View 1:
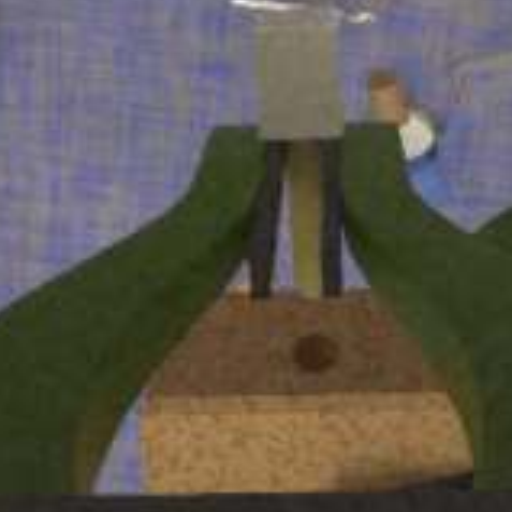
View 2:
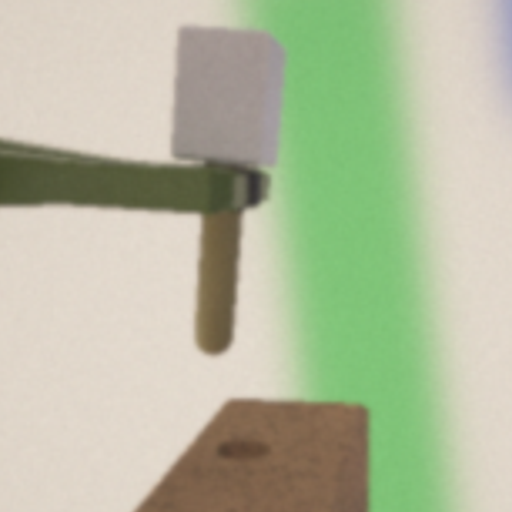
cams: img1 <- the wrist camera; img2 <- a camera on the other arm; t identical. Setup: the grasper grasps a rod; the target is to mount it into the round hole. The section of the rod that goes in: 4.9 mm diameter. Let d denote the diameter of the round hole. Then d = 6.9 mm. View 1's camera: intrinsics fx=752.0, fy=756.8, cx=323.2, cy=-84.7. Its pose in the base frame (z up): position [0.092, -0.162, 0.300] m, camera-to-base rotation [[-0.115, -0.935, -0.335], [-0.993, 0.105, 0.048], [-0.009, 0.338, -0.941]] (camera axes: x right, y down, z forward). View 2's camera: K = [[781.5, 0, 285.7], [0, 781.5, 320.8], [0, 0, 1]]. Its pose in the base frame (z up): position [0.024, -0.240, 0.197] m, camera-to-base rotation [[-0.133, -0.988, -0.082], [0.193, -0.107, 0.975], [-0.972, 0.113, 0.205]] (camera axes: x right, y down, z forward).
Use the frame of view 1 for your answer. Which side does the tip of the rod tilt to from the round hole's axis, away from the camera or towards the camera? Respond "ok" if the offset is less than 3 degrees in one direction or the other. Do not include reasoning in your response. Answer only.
Towards
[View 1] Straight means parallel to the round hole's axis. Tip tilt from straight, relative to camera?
5° toward the camera.
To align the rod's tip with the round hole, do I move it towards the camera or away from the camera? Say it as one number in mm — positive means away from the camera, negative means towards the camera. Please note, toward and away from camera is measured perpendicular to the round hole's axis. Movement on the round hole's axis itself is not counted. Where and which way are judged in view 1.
3.5
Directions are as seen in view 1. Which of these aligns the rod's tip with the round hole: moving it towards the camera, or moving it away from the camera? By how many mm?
3.5 mm away
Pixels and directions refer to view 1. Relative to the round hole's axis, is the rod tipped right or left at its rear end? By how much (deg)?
2 degrees left
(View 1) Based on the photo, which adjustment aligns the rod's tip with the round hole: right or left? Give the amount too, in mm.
0.1 mm left
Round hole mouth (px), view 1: (314, 353)
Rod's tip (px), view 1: (313, 294)
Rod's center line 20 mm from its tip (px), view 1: (304, 146)
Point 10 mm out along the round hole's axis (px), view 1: (312, 288)
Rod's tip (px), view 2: (212, 355)
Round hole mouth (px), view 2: (243, 449)
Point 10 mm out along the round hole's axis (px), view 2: (241, 370)
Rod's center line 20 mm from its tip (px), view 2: (224, 187)
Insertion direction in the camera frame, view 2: [0.01, 0.98, 0.20]
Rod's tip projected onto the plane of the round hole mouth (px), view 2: (215, 448)
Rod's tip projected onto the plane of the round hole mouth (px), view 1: (315, 373)
